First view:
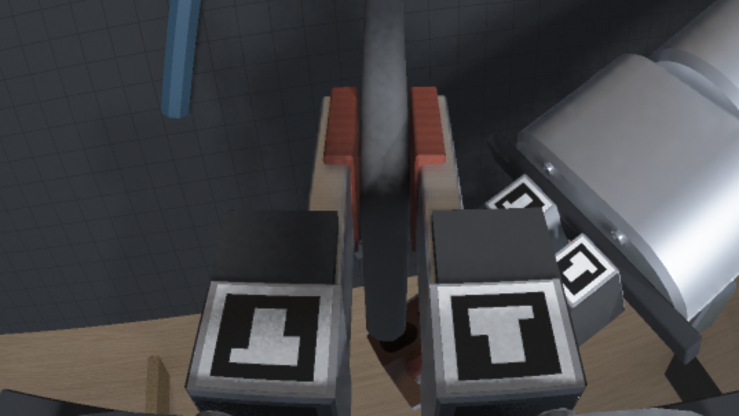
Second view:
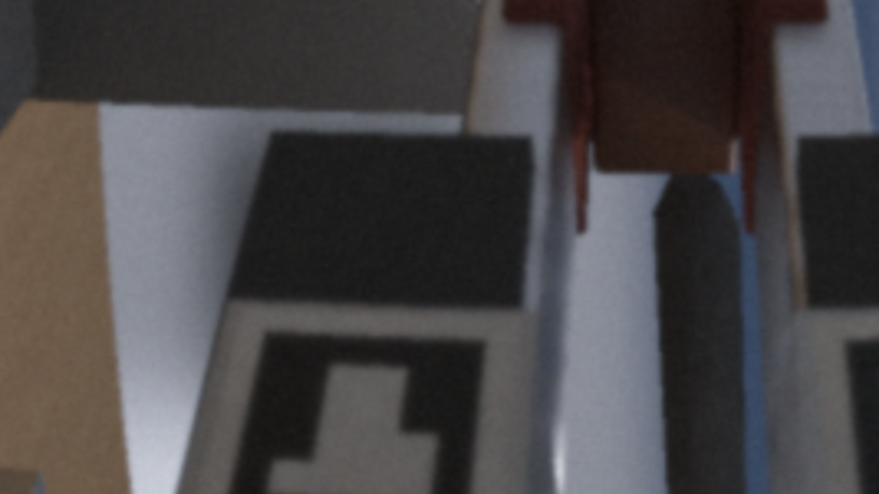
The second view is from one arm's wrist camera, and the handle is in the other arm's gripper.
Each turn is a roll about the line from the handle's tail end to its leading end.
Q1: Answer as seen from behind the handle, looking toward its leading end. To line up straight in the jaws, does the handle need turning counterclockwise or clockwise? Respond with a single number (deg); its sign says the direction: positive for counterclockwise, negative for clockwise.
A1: 5
